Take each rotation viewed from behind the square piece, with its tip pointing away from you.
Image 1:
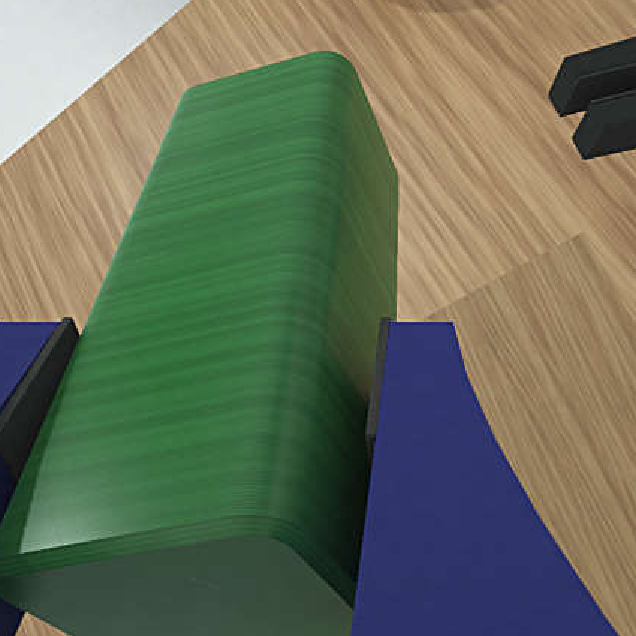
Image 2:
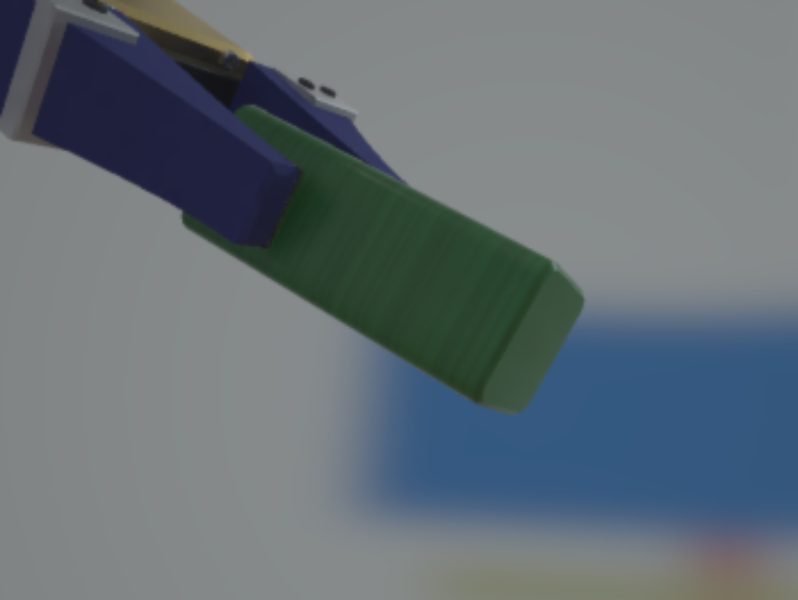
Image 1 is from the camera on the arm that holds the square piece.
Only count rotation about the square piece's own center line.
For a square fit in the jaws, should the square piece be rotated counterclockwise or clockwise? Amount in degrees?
Clockwise, 15°
